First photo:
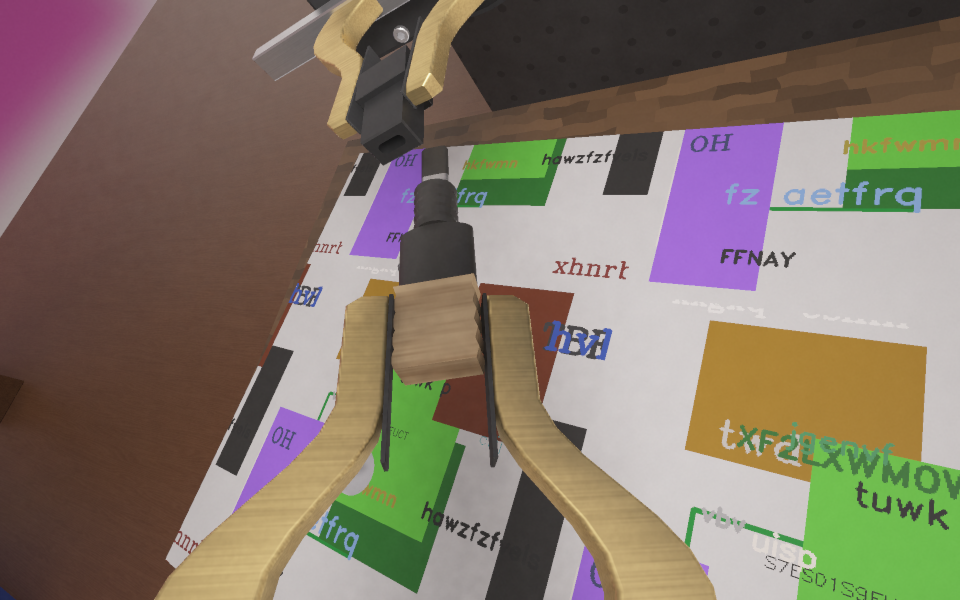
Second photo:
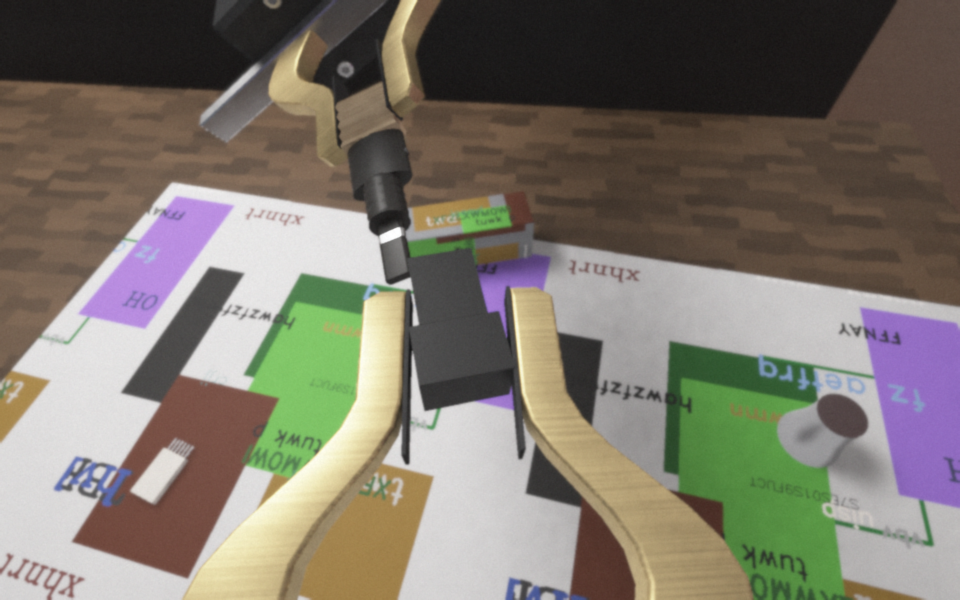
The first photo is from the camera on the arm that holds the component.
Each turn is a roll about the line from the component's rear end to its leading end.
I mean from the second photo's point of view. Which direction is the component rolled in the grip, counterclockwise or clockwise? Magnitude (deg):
14.2° clockwise
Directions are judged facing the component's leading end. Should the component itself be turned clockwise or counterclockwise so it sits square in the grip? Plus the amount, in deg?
14.2° counterclockwise
